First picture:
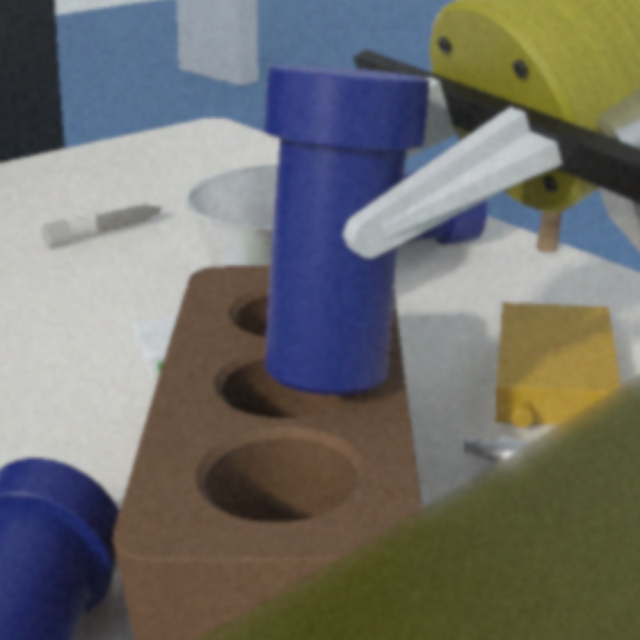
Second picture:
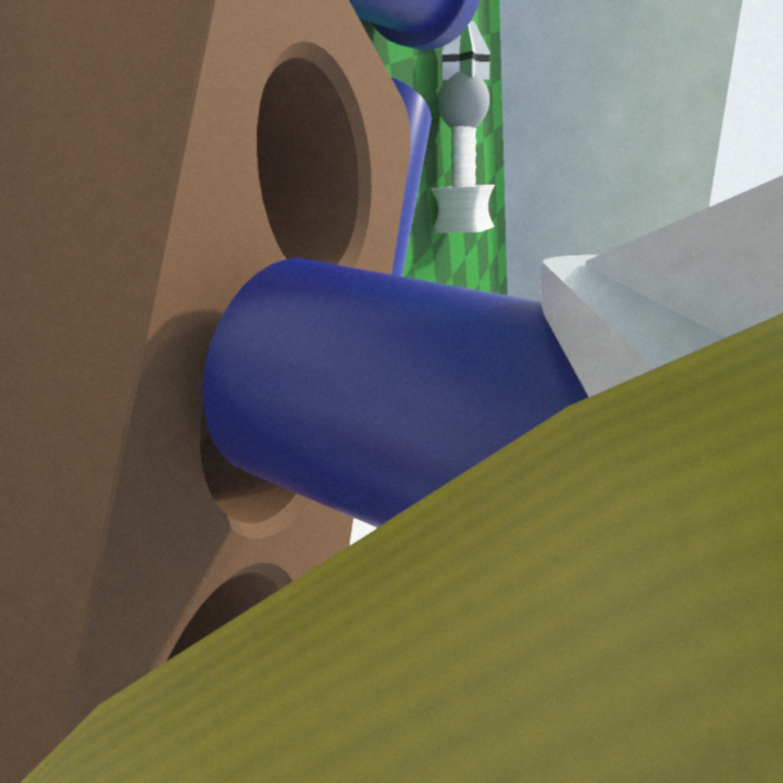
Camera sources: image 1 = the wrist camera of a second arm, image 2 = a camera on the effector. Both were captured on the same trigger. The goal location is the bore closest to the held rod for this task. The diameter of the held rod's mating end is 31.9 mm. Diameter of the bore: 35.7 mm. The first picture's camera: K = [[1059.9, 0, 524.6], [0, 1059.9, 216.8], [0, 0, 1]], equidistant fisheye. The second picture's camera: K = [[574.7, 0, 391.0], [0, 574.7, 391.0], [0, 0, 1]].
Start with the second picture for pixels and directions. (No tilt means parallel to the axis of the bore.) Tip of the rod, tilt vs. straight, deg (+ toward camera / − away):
-6°
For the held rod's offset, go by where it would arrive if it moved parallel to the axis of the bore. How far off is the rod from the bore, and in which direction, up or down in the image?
8.2 mm up
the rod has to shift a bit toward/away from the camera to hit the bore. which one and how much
away, 10.0 mm
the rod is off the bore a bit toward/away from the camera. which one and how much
toward, 10.0 mm
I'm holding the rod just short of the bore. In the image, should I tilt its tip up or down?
Down
